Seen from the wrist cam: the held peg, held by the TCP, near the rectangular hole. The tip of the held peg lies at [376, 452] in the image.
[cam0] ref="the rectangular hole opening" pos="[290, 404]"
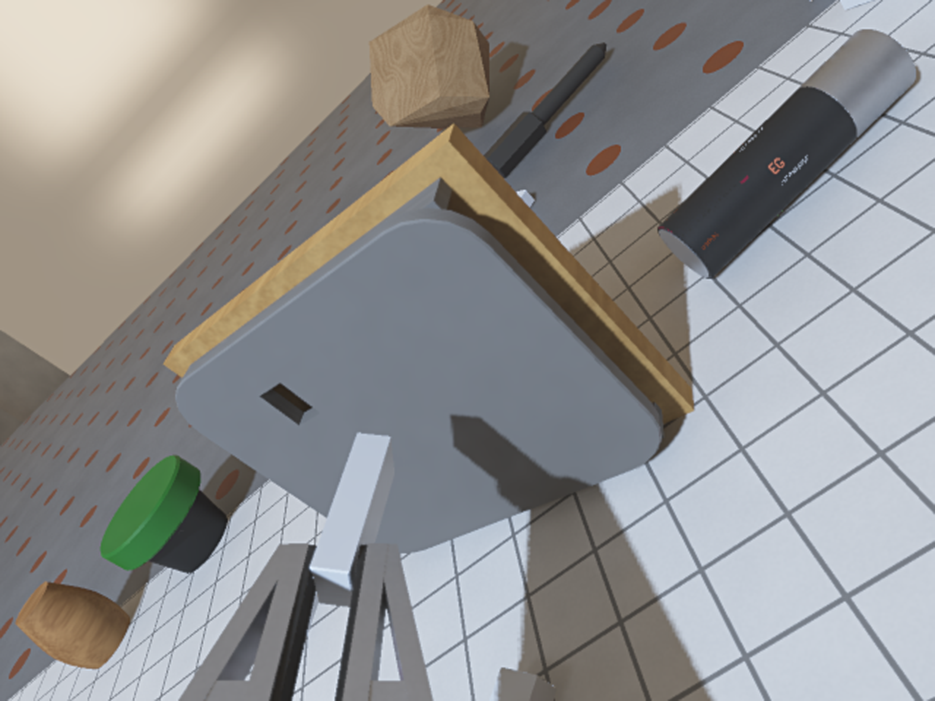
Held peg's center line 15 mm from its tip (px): [354, 521]
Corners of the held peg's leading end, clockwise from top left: [357, 432], [391, 435], [394, 472], [363, 468]
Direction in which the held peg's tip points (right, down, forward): [0.14, -0.64, 0.76]
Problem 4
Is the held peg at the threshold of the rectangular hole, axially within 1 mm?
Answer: No
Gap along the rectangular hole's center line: 20 mm
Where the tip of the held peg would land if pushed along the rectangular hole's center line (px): [398, 375]
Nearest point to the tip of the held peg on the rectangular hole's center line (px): [258, 479]
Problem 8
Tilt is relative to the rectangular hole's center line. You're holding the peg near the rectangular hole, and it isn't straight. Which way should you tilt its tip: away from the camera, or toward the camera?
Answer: toward
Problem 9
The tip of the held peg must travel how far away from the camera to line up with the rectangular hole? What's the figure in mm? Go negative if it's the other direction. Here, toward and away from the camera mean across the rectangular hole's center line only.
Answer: 19
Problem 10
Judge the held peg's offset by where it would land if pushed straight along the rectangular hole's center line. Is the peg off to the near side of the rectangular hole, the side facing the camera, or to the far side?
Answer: near
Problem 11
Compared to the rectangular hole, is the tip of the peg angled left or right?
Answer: Right.
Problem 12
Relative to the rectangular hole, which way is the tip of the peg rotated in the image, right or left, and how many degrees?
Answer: Right, 2 degrees
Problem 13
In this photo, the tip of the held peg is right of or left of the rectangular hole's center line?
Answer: Right
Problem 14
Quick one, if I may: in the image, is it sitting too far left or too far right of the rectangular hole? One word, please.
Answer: right
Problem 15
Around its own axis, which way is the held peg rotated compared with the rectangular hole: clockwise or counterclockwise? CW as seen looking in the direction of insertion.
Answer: Clockwise
